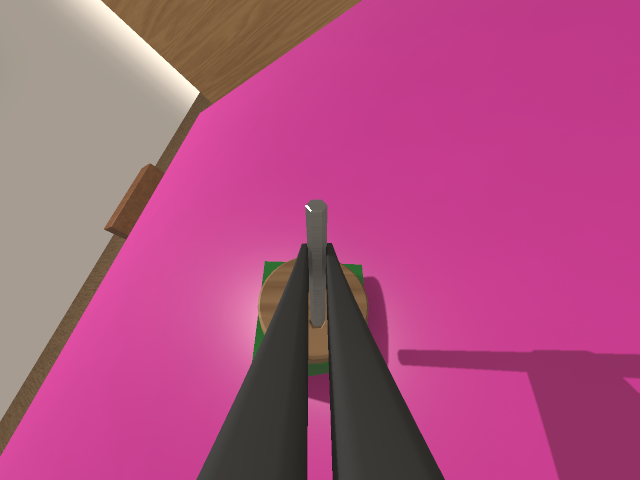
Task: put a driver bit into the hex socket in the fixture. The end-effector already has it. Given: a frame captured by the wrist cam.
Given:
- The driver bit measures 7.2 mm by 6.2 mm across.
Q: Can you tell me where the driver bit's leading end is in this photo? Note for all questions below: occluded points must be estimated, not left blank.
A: (317,320)

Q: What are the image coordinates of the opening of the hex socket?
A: (317,321)

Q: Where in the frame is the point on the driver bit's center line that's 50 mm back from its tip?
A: (317,257)

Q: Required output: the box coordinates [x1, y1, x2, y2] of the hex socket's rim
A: [310, 315, 324, 327]

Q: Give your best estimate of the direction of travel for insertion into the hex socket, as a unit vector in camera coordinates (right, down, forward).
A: [-0.08, 0.58, 0.81]

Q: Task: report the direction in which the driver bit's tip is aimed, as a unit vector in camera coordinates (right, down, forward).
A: [-0.01, 0.68, 0.73]

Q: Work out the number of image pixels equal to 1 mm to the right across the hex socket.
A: 1.9

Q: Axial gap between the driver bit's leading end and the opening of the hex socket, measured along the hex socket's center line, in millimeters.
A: 7.8 mm

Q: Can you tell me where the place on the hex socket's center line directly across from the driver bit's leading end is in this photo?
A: (317,315)

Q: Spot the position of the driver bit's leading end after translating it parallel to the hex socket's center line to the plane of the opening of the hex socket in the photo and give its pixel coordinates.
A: (317,326)

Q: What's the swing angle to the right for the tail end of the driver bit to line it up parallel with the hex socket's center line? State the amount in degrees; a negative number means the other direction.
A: 5

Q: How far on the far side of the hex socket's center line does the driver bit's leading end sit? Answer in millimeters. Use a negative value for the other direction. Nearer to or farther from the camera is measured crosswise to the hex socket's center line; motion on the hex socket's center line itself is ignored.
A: -2.7

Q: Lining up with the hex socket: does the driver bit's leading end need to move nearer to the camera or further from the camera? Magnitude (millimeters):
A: Further, 2.7 mm

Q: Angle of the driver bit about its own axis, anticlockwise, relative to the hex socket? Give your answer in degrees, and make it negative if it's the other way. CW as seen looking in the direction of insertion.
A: 1

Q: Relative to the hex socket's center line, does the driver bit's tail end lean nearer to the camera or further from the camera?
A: Further

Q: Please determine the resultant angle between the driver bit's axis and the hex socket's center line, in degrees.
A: 8°
